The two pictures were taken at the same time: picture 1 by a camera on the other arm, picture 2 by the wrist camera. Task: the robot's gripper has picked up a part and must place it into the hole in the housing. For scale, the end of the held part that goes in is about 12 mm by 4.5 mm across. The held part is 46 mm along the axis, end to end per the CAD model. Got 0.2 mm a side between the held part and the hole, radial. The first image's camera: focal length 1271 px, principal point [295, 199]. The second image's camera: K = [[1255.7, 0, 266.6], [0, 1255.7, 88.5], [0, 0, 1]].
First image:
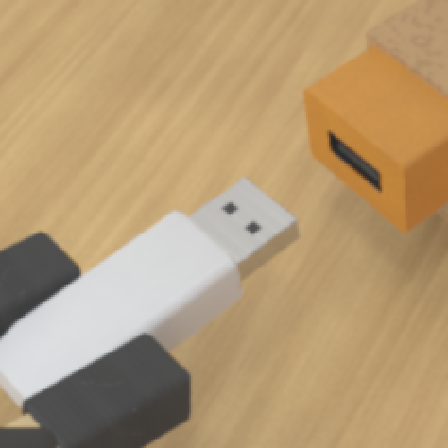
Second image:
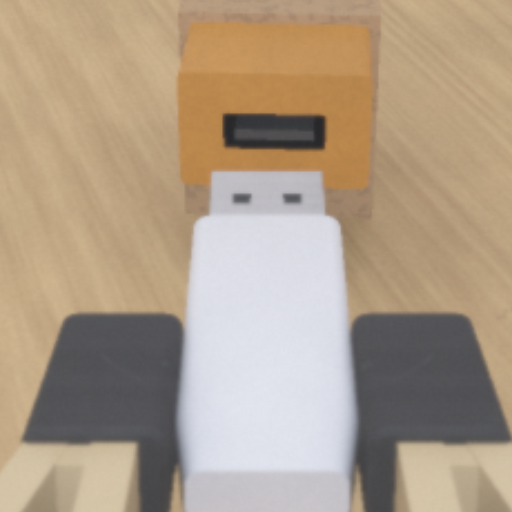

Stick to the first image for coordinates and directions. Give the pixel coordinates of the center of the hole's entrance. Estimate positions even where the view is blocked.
[354, 161]
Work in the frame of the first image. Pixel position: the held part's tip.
[272, 206]
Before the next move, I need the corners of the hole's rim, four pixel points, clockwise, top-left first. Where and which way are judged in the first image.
[327, 129], [380, 172], [381, 193], [329, 150]
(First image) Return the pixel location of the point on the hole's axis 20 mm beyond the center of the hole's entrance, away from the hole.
[252, 230]
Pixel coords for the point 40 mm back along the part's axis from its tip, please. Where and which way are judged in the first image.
[52, 367]
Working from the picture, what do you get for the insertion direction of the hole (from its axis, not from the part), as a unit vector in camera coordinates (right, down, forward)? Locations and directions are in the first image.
[0.78, -0.52, 0.35]
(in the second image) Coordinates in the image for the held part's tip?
[267, 187]
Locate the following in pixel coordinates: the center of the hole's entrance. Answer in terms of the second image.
[274, 131]
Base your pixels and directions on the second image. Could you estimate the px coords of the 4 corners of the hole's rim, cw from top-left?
[222, 112], [326, 115], [325, 150], [223, 148]
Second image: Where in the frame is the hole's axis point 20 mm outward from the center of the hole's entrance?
[266, 224]
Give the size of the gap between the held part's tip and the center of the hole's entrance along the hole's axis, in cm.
1.6 cm
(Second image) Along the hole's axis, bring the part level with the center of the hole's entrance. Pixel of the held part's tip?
[273, 117]
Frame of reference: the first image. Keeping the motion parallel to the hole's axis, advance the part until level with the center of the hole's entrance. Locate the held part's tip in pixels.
[353, 152]
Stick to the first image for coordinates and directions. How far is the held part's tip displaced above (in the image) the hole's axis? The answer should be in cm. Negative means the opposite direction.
0.1
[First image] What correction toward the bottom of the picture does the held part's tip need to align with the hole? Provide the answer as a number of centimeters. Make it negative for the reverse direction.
0.1
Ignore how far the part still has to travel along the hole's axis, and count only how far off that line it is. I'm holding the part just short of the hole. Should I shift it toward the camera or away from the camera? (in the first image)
I should shift it away from the camera.
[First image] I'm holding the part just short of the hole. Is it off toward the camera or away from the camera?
It's off toward the camera.
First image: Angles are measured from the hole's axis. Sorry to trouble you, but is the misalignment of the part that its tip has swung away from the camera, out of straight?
Yes
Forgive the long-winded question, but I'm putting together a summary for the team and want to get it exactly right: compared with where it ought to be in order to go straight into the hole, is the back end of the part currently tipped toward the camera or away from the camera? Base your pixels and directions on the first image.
Toward
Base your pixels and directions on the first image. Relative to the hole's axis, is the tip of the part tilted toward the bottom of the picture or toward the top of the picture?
up
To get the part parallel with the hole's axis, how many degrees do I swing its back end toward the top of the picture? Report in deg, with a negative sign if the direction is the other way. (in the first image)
2
